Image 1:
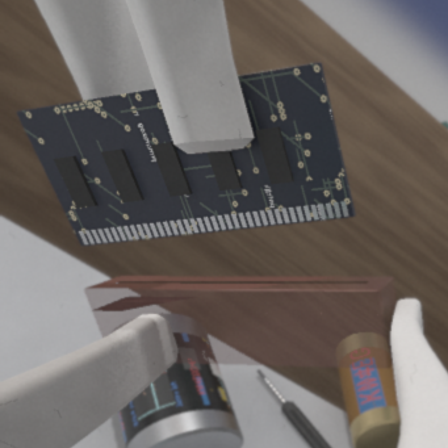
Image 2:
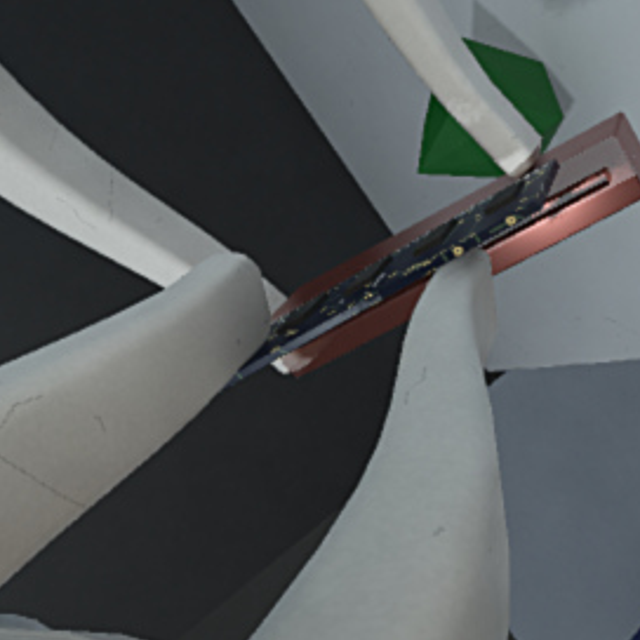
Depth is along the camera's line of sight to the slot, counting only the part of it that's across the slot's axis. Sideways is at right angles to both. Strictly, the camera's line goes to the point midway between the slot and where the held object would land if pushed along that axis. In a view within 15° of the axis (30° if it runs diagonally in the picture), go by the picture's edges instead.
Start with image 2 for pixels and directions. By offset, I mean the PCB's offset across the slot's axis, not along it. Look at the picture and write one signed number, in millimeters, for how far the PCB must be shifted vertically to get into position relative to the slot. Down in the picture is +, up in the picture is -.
+7.0 mm

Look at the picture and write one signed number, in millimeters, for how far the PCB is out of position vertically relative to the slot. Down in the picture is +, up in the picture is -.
-7.0 mm

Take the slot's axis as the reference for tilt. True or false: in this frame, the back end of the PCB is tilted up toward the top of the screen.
True

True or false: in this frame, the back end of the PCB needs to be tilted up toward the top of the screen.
False

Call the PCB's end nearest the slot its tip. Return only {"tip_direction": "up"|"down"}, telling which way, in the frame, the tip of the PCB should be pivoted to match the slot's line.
{"tip_direction": "up"}

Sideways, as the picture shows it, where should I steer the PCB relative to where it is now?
Further right

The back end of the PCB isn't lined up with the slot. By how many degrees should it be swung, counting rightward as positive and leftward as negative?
-3°

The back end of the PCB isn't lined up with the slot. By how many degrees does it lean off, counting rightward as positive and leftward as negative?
+3°

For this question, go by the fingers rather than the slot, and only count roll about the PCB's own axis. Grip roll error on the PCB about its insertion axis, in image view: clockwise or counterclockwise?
counterclockwise

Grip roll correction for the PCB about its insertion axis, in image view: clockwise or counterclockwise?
clockwise

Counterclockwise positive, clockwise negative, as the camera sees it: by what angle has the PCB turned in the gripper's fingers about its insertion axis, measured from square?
28°
